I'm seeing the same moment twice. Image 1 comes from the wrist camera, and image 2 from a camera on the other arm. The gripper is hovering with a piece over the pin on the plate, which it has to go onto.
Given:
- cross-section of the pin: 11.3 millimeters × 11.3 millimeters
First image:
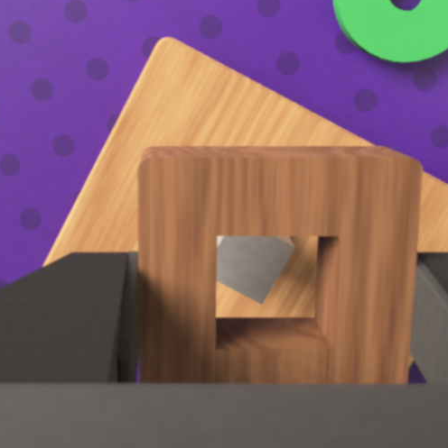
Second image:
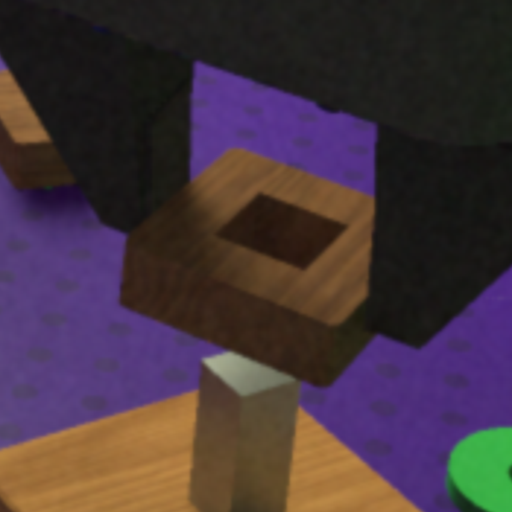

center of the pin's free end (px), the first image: [248, 260]
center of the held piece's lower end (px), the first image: [263, 267]
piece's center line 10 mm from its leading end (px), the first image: [274, 289]
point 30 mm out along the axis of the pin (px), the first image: [266, 322]
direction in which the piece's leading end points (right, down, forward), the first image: [0.00, -0.19, 0.98]
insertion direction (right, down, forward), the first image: [0.05, -0.15, 0.99]
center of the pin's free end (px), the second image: [251, 369]
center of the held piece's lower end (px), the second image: [272, 293]
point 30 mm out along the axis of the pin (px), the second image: [269, 202]
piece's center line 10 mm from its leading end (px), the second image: [280, 239]
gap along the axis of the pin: 1.32 cm
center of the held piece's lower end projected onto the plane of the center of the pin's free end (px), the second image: [265, 364]
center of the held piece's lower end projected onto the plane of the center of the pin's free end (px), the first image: [256, 246]
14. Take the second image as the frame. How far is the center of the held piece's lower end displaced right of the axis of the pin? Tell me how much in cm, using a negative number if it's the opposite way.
0.21
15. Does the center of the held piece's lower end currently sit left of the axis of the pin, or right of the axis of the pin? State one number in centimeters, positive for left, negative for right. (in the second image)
-0.21
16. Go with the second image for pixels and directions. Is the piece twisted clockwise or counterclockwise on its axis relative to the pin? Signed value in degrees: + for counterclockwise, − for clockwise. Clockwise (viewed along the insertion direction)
28
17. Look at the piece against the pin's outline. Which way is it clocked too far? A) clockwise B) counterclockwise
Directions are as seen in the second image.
B
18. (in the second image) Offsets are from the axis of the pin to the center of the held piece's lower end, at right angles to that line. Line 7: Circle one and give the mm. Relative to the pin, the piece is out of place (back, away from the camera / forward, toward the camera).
Back, away from the camera, 1.8 mm
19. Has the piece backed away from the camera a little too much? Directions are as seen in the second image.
Yes
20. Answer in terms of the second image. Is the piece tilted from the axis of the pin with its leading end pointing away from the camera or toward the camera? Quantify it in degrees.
away, 3°
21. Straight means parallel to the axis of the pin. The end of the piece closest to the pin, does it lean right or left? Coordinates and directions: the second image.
It leans left.
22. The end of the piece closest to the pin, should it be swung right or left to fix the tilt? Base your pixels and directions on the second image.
It should be swung right.
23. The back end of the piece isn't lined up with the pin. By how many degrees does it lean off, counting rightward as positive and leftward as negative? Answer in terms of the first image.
+3°
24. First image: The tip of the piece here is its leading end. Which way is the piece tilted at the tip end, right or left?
Left
